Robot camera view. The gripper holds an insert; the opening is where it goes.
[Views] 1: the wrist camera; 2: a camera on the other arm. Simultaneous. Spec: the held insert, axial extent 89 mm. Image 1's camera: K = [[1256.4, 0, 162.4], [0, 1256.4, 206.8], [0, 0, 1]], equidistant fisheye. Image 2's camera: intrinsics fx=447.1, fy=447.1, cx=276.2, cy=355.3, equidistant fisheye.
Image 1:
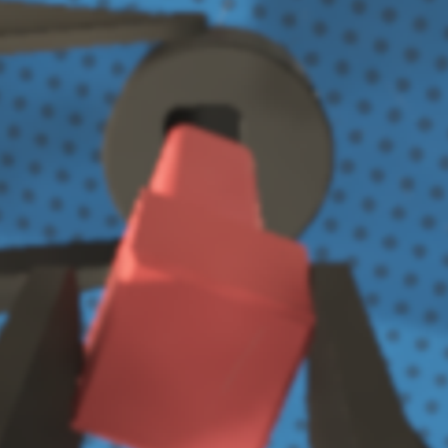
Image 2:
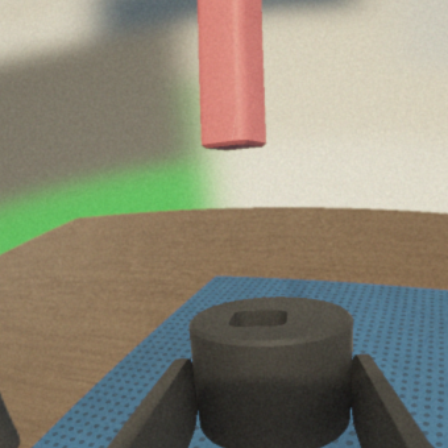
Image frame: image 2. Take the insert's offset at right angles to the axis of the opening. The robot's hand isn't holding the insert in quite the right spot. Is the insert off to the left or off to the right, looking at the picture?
It's off to the left.

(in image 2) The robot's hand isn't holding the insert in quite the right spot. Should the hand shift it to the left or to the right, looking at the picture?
It should shift it to the right.

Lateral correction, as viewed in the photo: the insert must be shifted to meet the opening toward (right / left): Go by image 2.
Right
